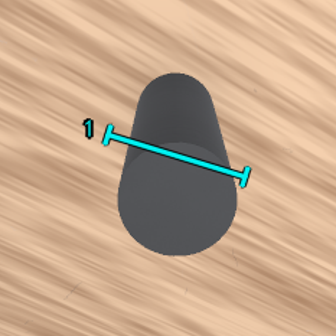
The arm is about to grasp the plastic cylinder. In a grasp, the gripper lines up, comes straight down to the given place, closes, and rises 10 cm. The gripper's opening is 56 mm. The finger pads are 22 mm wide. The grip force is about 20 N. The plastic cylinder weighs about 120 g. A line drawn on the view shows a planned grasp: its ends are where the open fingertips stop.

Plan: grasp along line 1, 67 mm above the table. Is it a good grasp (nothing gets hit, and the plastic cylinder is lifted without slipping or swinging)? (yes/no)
yes
